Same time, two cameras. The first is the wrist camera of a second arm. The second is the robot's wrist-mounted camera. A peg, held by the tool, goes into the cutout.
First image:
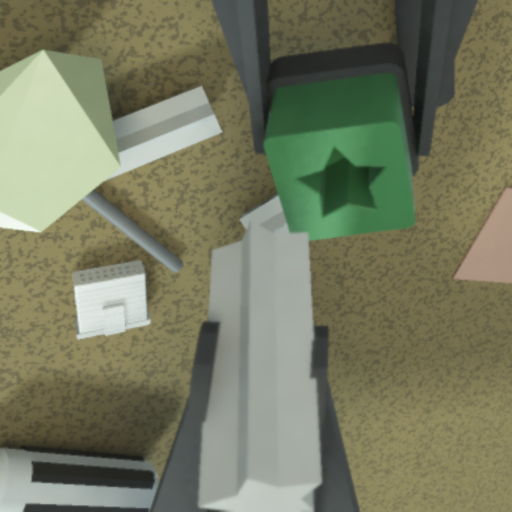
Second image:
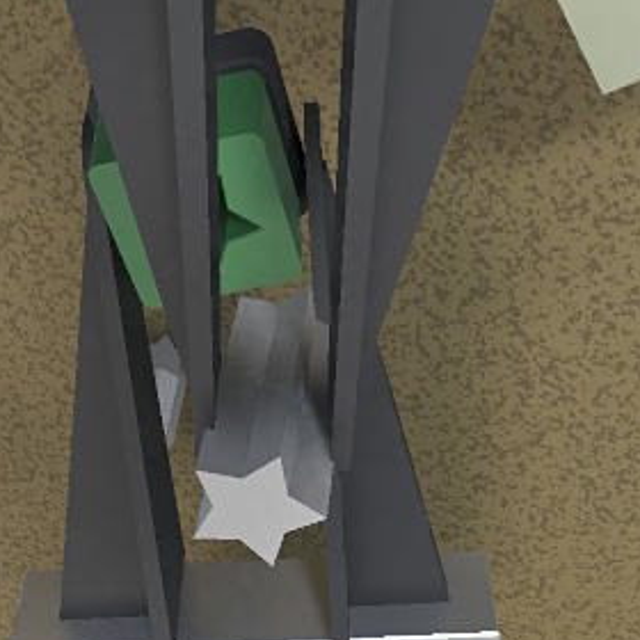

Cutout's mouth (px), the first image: [343, 185]
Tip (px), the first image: [264, 250]
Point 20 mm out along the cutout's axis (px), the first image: [339, 272]
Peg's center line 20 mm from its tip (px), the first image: [264, 380]
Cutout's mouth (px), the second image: [199, 225]
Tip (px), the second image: [287, 332]
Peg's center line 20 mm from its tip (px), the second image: [269, 427]
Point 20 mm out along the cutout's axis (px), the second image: [193, 326]
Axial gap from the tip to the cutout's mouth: 18.6 mm
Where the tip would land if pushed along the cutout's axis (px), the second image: [285, 239]
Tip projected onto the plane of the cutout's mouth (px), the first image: [276, 170]

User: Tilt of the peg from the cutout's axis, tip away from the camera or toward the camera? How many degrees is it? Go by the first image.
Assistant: 9.3° toward

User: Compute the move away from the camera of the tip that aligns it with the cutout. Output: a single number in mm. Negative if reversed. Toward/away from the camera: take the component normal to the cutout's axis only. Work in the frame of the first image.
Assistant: 1.9

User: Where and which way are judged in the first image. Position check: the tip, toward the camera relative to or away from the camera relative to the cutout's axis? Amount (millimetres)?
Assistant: 1.9 mm toward

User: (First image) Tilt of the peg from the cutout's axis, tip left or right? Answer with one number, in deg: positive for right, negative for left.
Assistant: -6.7

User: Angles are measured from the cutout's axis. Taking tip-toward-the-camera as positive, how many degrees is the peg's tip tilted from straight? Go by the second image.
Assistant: -9.3 degrees

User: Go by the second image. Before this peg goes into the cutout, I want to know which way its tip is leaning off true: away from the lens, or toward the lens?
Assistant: Away from the lens

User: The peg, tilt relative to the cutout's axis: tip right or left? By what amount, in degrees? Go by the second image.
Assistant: 6.8° right

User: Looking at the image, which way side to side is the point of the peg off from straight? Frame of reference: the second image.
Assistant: Right
